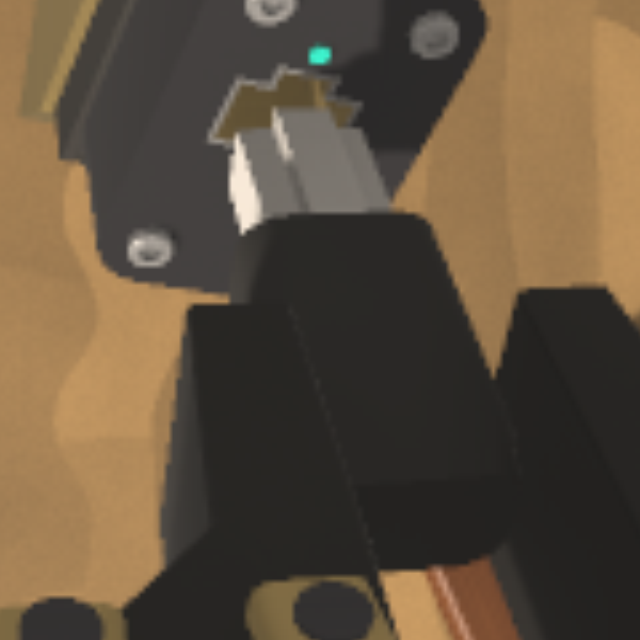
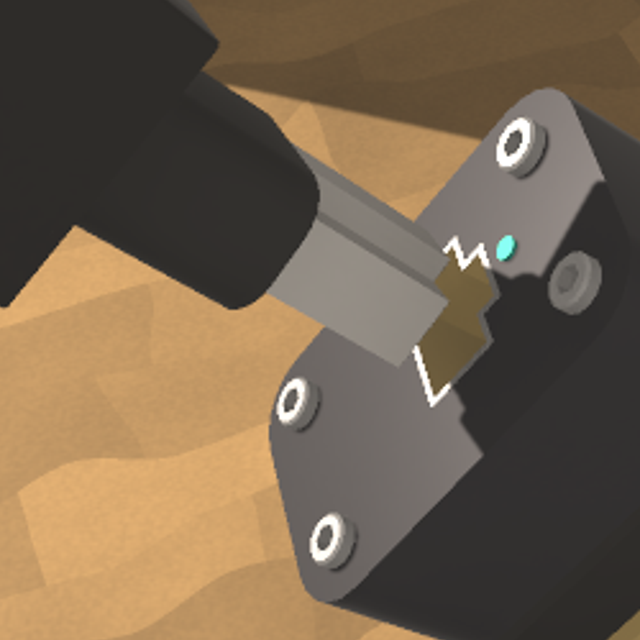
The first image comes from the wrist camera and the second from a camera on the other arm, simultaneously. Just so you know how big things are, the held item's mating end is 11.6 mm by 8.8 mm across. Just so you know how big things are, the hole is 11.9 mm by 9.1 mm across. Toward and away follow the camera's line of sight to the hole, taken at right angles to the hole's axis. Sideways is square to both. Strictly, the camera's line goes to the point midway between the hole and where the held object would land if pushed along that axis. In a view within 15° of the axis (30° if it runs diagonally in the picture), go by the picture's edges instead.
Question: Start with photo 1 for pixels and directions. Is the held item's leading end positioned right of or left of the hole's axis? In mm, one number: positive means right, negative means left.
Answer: 0.0
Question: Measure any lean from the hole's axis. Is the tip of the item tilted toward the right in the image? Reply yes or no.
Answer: no
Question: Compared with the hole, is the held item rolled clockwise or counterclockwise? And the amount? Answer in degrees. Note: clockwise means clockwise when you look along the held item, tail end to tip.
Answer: 14° counterclockwise
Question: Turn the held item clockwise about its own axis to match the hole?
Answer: Yes
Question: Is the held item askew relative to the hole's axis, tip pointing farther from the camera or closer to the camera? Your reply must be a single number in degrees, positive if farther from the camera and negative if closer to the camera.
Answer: 4
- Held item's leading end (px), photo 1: (293, 155)
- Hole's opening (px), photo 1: (284, 122)
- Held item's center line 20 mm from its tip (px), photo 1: (343, 302)
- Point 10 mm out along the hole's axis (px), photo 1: (304, 195)
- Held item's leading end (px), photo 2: (399, 300)
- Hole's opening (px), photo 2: (444, 321)
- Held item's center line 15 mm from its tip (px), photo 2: (252, 212)
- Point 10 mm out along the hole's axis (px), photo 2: (346, 274)
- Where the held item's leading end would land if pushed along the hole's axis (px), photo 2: (443, 321)
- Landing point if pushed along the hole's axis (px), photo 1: (284, 122)
